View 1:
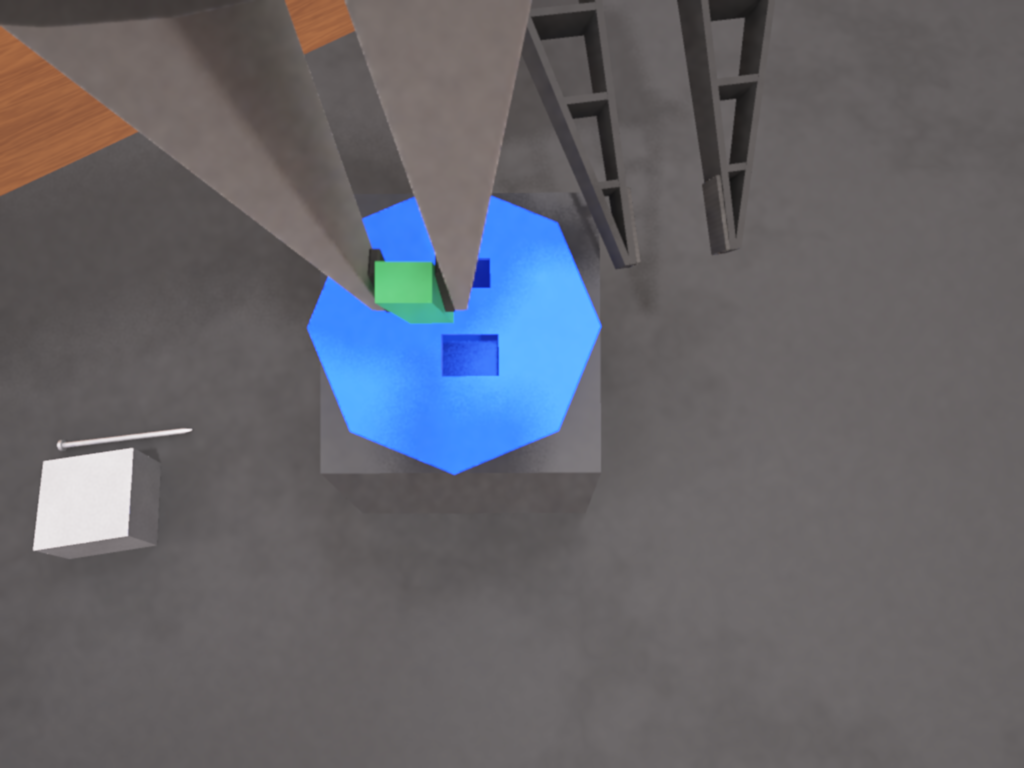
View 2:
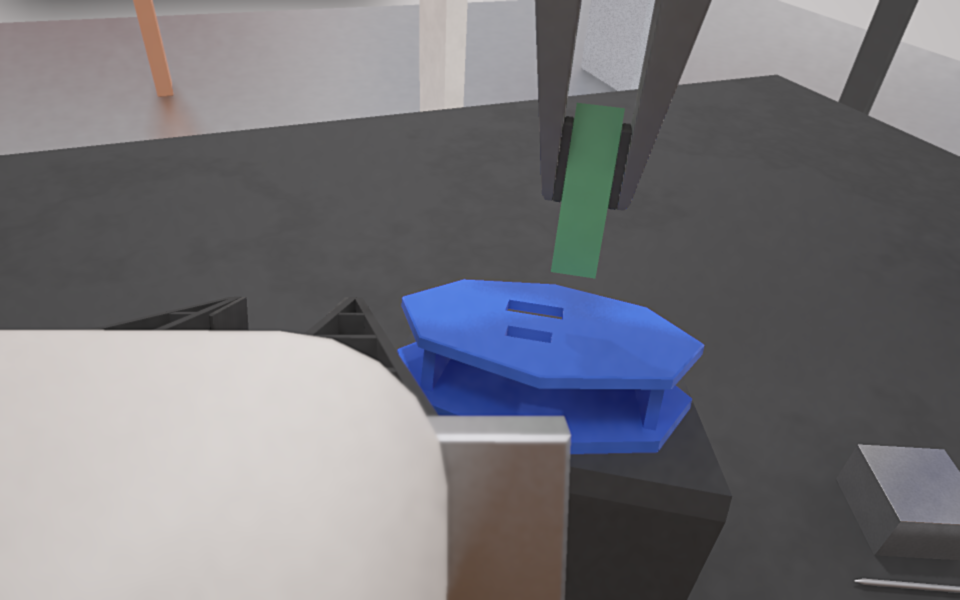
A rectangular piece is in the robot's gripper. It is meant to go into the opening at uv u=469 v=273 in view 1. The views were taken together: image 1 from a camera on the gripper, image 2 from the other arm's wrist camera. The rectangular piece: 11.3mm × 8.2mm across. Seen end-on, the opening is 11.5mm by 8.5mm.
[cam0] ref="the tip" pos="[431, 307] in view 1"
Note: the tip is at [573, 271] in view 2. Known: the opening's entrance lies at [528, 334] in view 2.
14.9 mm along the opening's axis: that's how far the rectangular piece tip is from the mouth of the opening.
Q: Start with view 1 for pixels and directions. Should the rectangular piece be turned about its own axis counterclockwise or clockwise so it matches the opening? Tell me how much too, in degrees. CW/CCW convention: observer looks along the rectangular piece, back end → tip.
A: 0 deg
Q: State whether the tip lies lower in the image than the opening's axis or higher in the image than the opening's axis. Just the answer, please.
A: lower
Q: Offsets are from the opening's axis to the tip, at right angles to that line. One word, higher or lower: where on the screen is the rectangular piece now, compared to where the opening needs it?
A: lower
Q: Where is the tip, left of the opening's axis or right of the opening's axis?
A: left
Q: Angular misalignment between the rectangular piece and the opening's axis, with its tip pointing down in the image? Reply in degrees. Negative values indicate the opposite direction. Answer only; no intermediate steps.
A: 0
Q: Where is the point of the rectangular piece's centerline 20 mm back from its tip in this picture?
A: [420, 297]
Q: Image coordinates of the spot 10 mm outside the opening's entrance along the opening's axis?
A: [466, 266]
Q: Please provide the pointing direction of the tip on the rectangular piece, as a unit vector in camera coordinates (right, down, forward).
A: [0.01, 0.02, 1.00]
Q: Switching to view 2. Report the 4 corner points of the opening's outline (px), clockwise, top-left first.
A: [507, 325], [552, 332], [551, 343], [504, 335]
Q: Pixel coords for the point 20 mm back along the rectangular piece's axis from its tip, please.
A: [585, 194]
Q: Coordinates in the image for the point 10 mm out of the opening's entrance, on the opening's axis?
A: [534, 295]
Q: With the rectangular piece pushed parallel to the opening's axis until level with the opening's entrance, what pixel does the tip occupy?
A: [564, 325]
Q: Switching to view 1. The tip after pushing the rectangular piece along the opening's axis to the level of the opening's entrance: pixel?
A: [439, 314]
